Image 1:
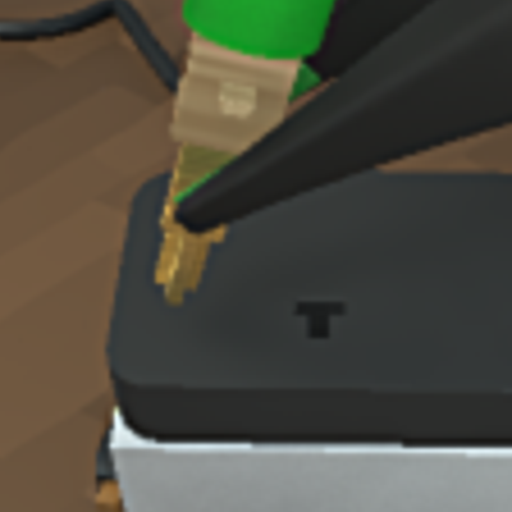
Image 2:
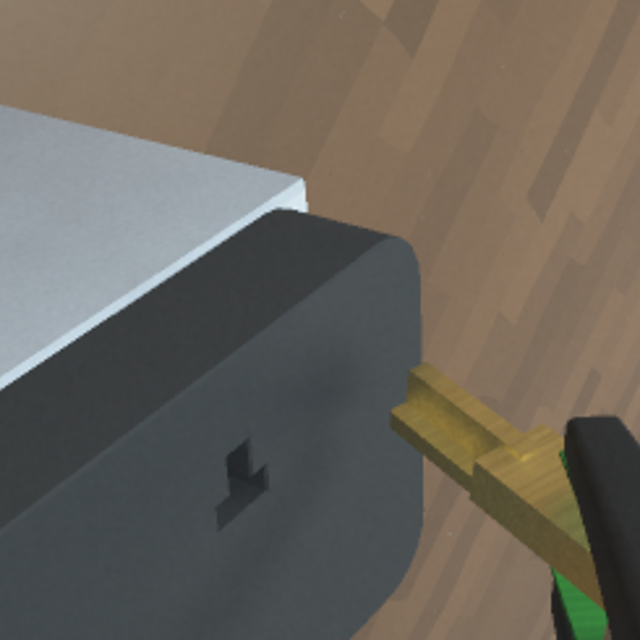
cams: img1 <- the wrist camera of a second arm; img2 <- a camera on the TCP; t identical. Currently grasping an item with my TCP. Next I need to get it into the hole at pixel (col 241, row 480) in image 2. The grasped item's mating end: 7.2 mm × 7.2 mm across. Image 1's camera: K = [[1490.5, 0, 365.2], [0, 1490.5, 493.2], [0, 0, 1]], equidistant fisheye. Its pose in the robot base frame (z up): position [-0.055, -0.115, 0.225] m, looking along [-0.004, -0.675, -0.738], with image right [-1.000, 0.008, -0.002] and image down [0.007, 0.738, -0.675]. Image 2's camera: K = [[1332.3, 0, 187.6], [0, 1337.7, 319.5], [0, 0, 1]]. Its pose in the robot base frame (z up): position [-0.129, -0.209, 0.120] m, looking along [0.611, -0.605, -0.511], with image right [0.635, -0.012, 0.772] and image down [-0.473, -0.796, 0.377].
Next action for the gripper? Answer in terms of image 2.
Tilt the item's back end 17° up in the image and 8° away from the camera, pivoting on its tip. Move the item 15.7 mm down in the image and 18.4 mm towards the camera. Then push it straight in.
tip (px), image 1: [174, 290]
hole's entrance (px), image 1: [319, 318]
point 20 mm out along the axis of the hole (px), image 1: [315, 235]
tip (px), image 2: [414, 390]
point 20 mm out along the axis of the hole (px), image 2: [407, 550]
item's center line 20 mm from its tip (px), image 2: [545, 491]
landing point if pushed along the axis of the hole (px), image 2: [369, 374]
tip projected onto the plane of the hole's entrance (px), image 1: [178, 314]
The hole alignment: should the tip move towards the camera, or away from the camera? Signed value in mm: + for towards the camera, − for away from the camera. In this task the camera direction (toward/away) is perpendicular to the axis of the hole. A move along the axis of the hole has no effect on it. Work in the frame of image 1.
4.2
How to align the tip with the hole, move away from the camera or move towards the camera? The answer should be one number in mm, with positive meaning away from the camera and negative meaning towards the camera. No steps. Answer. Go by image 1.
-4.2
